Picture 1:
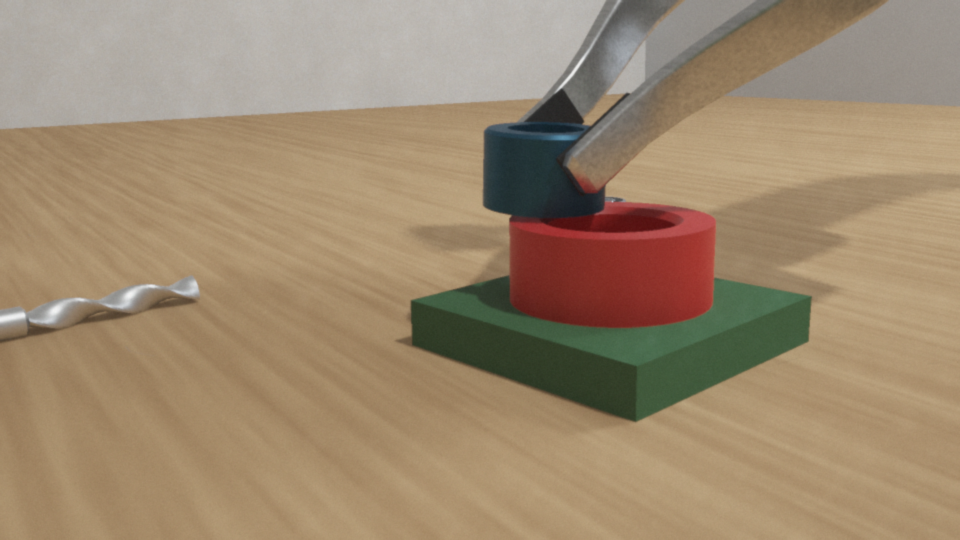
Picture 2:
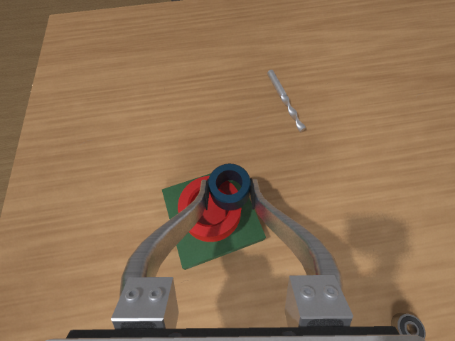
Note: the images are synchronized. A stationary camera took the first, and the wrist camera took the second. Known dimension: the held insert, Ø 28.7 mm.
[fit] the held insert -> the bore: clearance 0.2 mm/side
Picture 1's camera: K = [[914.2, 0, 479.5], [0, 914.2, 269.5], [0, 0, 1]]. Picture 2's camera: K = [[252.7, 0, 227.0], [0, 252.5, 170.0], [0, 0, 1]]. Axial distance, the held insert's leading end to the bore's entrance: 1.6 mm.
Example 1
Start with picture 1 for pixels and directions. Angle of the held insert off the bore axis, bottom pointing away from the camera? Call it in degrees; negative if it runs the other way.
1
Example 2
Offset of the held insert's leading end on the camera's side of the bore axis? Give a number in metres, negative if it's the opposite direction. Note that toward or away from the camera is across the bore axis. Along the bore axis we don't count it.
-0.008
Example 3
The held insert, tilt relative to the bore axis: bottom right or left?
left
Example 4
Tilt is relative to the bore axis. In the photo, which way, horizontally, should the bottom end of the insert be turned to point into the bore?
Right
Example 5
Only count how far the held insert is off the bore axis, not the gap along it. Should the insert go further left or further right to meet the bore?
right
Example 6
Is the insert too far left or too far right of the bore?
left
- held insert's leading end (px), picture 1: (543, 205)
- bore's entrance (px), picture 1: (610, 218)
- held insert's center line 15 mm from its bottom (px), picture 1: (545, 141)
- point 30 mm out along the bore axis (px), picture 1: (613, 82)
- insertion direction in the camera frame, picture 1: [0.02, 0.97, 0.24]
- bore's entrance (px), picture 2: (209, 204)
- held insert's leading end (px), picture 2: (230, 191)
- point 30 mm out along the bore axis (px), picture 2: (205, 188)
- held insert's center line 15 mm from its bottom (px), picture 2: (229, 183)
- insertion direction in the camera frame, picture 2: [0.01, 0.44, 0.90]
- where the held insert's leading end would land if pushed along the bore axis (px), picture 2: (230, 192)
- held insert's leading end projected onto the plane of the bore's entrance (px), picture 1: (543, 212)
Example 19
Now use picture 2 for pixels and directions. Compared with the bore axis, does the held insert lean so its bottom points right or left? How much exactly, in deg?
right, 2°
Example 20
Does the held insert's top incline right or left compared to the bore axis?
left
